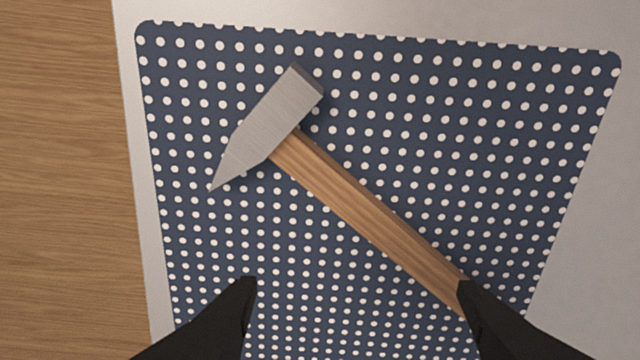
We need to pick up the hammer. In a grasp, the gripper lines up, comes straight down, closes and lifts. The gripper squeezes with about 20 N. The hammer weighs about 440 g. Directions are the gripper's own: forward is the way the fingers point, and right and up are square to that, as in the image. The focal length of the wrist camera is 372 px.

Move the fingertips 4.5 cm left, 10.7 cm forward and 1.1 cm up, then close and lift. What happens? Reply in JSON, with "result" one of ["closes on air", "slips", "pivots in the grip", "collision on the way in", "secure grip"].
{"result": "closes on air"}

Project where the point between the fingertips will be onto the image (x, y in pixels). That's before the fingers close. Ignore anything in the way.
(273, 150)
